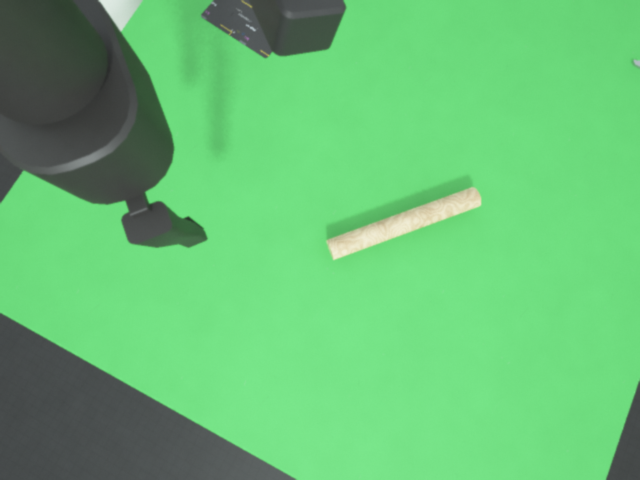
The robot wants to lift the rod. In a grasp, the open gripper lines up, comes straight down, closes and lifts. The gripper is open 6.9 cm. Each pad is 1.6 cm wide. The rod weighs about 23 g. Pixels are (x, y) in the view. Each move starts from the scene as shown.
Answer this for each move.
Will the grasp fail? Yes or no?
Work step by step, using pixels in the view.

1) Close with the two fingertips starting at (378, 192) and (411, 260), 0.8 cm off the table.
Way in: clear.
The fingers overlap it by 1.1 cm from their tips.
Width at the pads: 1.9 cm
Once gripped, the pads press on it head-on.
Weight: about 23 g
Center of mass: (403, 223), 0.9 cm horizontally from the middle of where it's gripped
The pads can hold that.
Answer: No

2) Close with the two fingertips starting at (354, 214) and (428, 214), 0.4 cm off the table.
Way in: a finger hits the rod at (433, 210).
Answer: Yes

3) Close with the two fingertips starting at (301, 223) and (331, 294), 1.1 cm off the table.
Way in: clear.
Between the pads: nothing. They close 0.6 cm to the side of it.
Answer: Yes

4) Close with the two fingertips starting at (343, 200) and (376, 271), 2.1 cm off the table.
Way in: clear.
Between the pads: nothing. They close 0.3 cm short of it.
Answer: Yes

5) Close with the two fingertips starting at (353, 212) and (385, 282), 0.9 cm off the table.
Way in: clear.
The fingers overlap it by 1.0 cm from their tips.
Width at the pads: 1.8 cm
Once gripped, the pads press on it head-on.
Weight: about 23 g
Center of mass: (403, 223), 3.8 cm horizontally from the middle of where it's gripped
The pads can hold that.
Answer: No

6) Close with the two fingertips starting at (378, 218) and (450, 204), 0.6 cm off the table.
Way in: a finger hits the rod at (456, 202).
Answer: Yes
